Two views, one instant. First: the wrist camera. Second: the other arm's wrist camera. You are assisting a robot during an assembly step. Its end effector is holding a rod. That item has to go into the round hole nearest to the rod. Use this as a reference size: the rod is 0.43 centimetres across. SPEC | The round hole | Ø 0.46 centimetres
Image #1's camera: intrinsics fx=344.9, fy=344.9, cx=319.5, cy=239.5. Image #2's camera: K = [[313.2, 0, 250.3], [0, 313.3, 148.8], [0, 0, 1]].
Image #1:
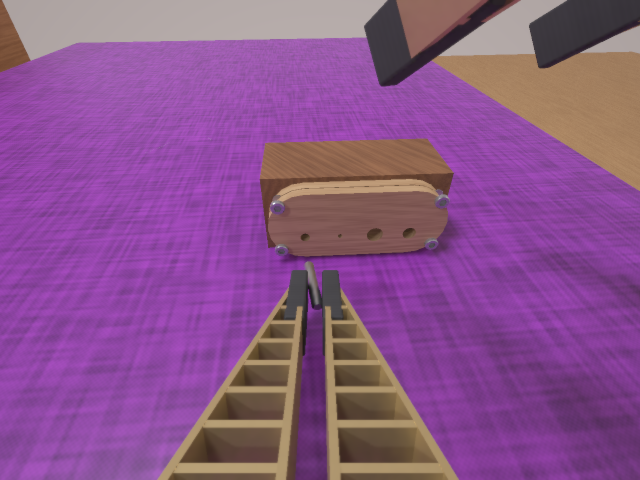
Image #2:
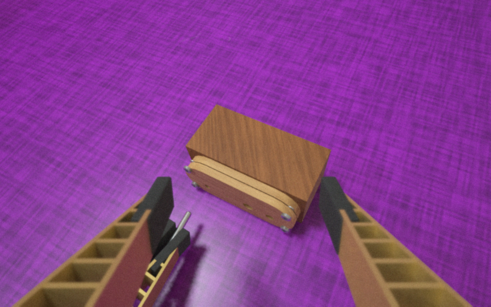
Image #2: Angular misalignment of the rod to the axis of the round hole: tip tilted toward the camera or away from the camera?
Away
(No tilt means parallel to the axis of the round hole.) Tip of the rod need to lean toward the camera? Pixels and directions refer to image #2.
Yes
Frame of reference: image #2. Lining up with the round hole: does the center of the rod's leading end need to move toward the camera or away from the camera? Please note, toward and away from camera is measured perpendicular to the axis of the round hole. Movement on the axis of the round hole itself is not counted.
Away
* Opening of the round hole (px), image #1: (305, 237)
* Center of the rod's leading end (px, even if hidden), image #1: (308, 264)
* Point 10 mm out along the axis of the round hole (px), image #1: (305, 250)
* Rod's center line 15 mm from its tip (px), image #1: (313, 287)
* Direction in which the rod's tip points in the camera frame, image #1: [-0.16, -0.52, 0.84]
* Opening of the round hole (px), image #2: (207, 186)
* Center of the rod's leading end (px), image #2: (189, 212)
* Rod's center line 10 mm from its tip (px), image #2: (181, 224)
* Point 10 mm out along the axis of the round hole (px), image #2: (199, 198)
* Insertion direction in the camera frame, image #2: [0.47, -0.76, 0.44]
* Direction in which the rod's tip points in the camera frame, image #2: [0.39, -0.73, 0.56]
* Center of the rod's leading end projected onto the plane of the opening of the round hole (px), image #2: (207, 185)
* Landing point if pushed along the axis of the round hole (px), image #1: (306, 231)
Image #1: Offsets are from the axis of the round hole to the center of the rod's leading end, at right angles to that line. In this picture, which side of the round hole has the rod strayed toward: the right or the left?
It has strayed toward the right.
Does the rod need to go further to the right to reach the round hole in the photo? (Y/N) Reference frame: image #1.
N
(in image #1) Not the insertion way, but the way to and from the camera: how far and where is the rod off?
3.5 mm too close to the camera
